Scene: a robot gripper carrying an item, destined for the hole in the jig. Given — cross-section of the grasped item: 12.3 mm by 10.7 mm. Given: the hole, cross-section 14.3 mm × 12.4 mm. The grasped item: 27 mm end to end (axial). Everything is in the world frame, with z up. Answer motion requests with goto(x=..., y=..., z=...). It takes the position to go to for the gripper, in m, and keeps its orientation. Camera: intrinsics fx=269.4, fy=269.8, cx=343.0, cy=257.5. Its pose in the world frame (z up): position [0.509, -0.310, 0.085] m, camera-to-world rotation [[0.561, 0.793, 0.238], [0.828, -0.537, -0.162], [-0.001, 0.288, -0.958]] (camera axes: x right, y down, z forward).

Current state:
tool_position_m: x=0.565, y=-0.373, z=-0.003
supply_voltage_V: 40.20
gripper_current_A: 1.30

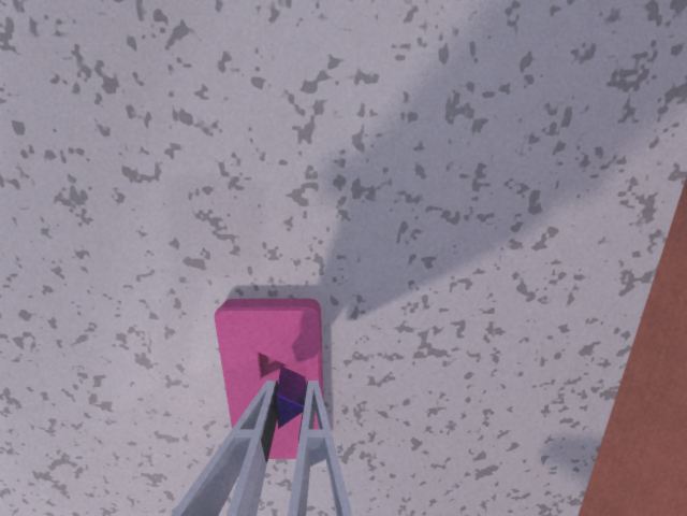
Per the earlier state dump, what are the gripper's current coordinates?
x=0.565, y=-0.373, z=-0.003
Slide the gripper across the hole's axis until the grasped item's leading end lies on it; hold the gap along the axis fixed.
goto(x=0.558, y=-0.382, z=-0.003)
